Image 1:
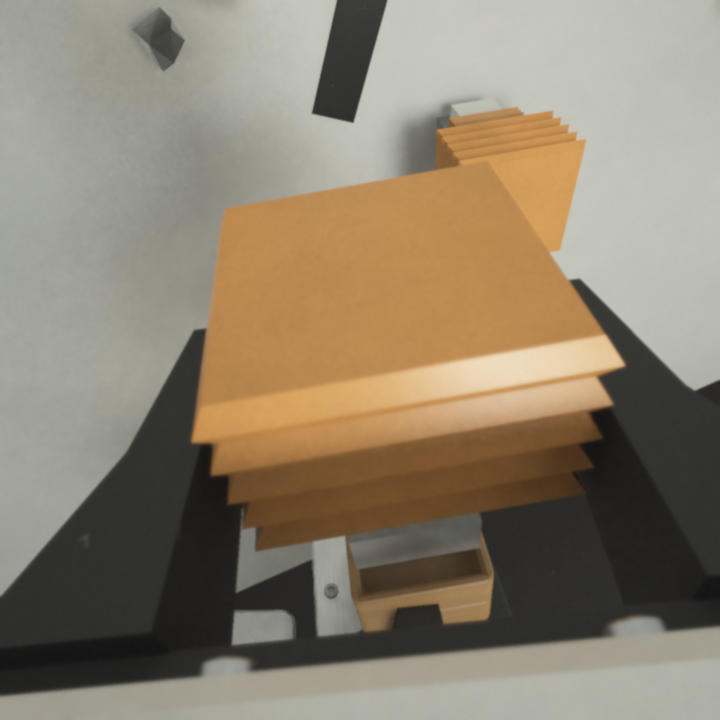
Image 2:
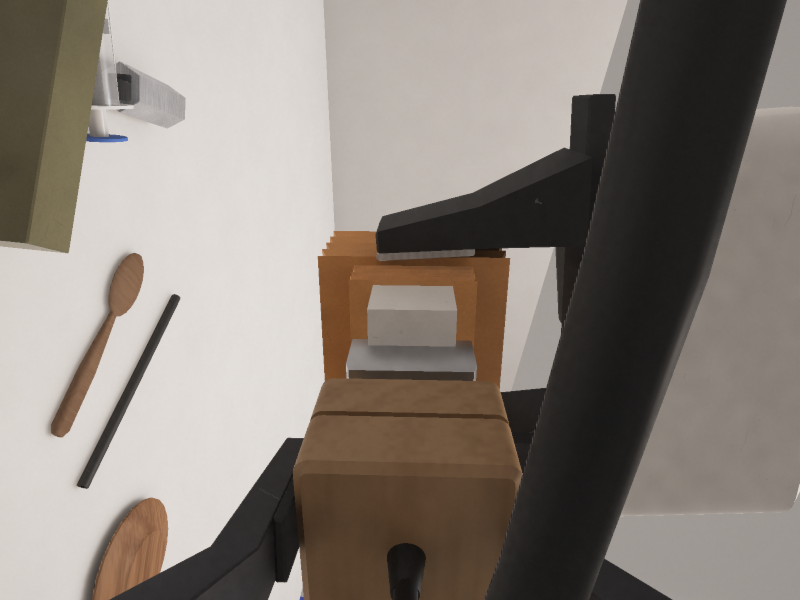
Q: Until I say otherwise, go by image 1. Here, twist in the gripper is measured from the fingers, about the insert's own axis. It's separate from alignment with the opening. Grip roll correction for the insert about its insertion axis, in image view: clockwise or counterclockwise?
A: clockwise

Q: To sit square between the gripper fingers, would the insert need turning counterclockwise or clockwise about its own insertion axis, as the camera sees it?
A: Clockwise

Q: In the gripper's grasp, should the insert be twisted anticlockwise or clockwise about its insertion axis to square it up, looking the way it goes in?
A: Clockwise
